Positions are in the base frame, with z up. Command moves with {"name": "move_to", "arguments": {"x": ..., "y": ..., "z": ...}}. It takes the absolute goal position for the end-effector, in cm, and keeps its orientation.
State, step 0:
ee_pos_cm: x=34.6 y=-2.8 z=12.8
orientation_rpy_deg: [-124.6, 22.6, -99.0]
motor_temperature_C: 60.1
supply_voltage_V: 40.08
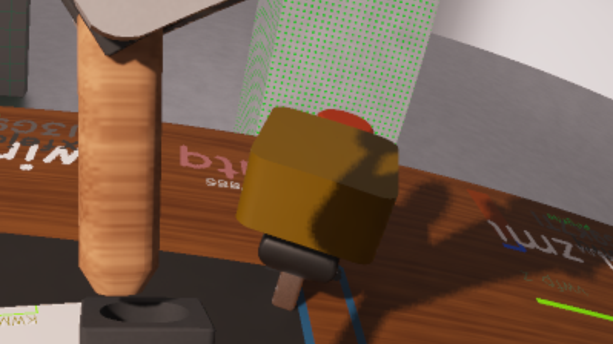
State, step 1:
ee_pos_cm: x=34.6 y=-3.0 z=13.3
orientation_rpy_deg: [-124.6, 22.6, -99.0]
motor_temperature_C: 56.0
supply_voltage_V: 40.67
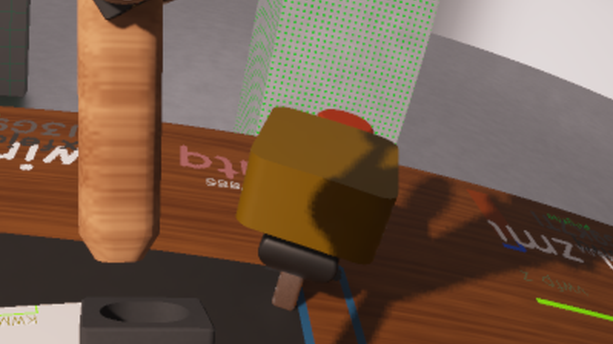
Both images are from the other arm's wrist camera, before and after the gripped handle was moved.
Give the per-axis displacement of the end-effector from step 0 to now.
x=0.0 y=-0.2 z=0.5
